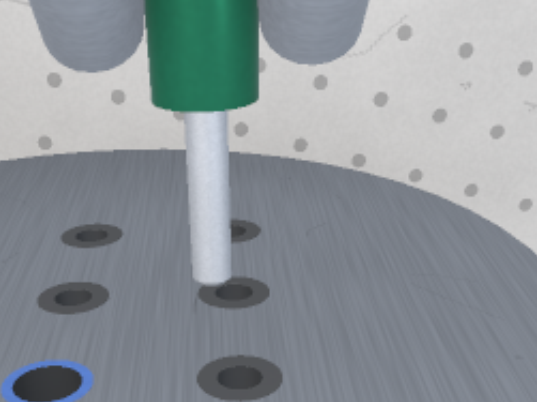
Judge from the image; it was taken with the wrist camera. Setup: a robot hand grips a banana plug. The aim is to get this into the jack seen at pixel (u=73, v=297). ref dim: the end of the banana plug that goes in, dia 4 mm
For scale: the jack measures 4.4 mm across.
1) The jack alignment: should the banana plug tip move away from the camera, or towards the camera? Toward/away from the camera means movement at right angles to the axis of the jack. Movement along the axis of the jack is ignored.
Away

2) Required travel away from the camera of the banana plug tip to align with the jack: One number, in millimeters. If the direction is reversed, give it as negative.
+10.0

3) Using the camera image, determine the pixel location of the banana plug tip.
(212, 280)

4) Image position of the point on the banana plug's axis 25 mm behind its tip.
(201, 14)

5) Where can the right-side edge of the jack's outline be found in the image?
(92, 296)

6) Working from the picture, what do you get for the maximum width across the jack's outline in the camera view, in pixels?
39 px

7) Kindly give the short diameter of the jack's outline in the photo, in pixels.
17 px

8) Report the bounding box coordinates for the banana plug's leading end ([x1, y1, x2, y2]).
[198, 275, 225, 286]

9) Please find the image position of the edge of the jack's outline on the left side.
(54, 299)

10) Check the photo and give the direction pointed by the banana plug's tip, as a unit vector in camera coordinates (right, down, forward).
[0.03, 0.84, 0.54]

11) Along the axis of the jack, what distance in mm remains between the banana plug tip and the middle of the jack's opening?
5.5 mm

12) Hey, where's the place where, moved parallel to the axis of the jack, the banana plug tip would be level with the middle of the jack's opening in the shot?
(214, 327)
